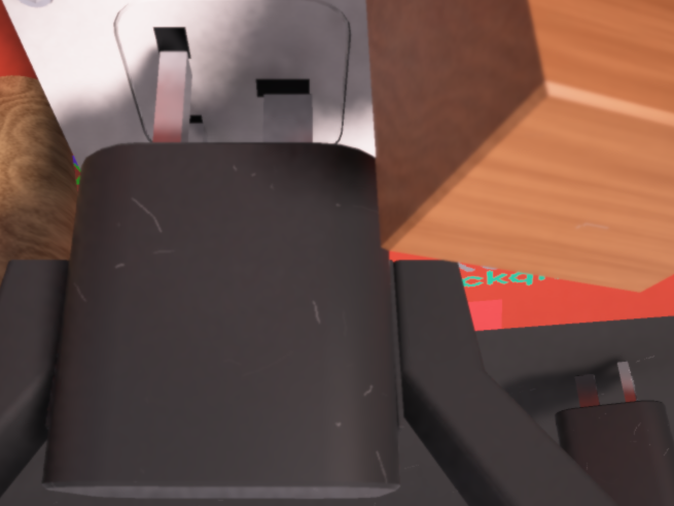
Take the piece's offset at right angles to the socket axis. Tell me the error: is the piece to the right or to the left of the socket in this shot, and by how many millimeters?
To the right, 0.9 millimeters
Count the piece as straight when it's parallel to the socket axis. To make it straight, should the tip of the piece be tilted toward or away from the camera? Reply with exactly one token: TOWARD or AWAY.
AWAY
